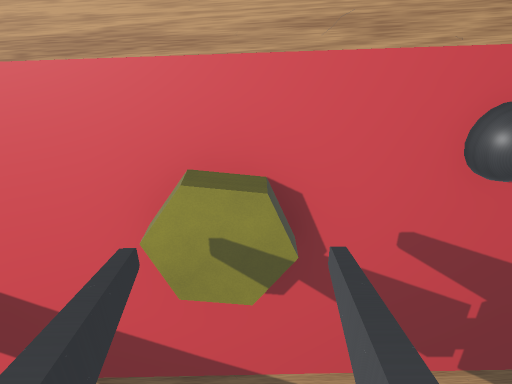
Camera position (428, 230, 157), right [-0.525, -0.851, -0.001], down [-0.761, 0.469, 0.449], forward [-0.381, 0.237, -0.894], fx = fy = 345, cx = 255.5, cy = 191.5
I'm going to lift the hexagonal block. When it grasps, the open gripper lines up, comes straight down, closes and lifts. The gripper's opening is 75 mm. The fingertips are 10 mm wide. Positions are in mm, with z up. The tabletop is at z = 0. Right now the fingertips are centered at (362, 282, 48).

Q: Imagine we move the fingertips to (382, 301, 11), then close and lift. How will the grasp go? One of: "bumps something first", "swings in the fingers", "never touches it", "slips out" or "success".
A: bumps something first

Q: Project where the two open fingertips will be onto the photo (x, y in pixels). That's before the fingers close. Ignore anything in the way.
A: (103, 198) and (259, 196)

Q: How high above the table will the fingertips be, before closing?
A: 11 mm

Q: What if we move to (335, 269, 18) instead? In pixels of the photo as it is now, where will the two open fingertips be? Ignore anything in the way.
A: (212, 246) and (364, 244)

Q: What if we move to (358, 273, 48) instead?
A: (162, 253) and (354, 251)

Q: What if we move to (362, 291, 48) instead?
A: (120, 266) and (307, 264)

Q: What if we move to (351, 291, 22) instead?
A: (153, 247) and (311, 246)
